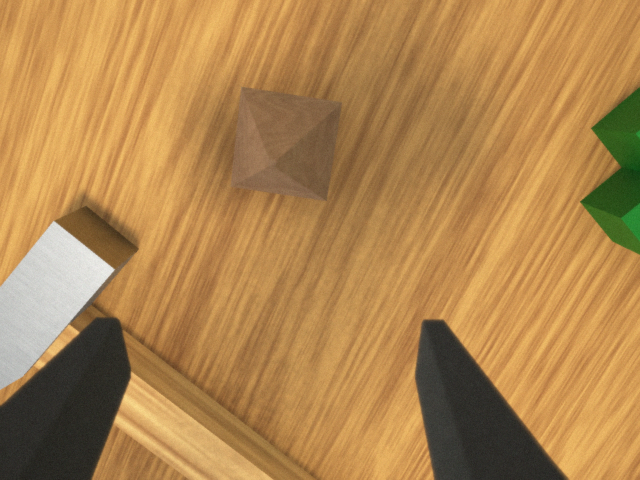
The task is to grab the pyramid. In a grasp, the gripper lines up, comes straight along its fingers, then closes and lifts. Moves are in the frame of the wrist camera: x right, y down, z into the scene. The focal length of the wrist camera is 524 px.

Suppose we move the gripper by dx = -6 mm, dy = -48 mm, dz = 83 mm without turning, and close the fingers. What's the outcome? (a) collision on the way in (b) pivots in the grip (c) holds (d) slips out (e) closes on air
c

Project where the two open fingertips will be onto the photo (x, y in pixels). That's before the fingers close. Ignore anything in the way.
(190, 174) and (361, 176)
